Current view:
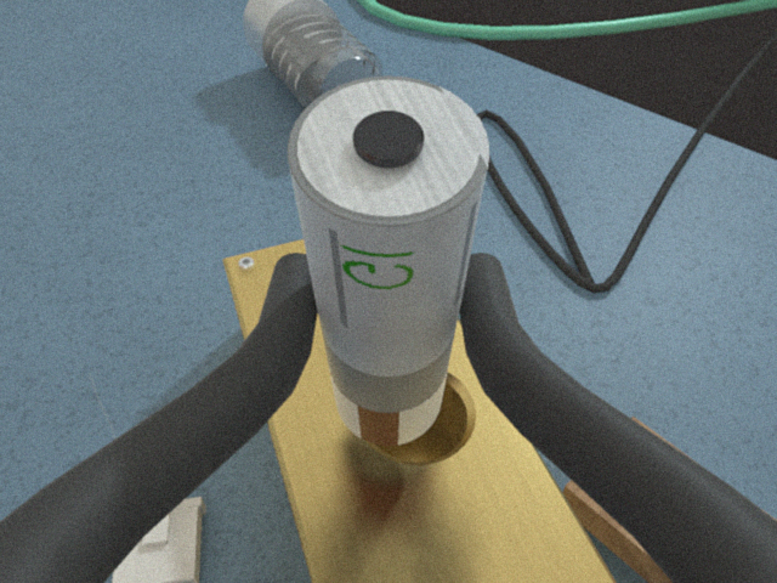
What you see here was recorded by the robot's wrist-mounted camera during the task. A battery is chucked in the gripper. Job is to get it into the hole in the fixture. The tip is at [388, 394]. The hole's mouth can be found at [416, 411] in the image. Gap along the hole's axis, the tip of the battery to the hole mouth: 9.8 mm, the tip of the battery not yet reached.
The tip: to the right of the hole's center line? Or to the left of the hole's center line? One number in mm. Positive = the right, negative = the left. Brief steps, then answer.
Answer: Tip at [388, 394], hole at [416, 411]
Gap along the axis ≈ 9.8 mm
Pushed straight in, it lands at [388, 421]
Its miss has a component of 27.2 px to the left
Scale that way ≈ 4.77 px/mm
Offset = 27.2 / 4.77 = 5.7 mm
Final answer: -5.7
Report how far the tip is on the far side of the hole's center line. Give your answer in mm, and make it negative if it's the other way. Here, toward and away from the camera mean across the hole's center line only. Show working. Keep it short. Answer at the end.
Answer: Tip at [388, 394], hole at [416, 411]
Gap along the axis ≈ 9.8 mm
Pushed straight in, it lands at [388, 421]
Its miss has a component of 10.7 px nearer to the camera
Scale that way ≈ 4.09 px/mm
Offset = 10.7 / 4.09 = 2.6 mm
Final answer: -2.6
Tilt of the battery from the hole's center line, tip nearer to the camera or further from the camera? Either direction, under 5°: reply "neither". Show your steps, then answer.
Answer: Tip at [388, 394]
50 mm back along its center line: [388, 251]
If it were straight, that would be at [386, 190]
The difference has a component of 53.9 px nearer to the camera
At about 4.77 px/mm, that's 53.9 / 4.77 = 11.3 mm
Its tail end leans asin(11.3 / 50) = 13° that way, so its tip points further from the camera
Final answer: Further
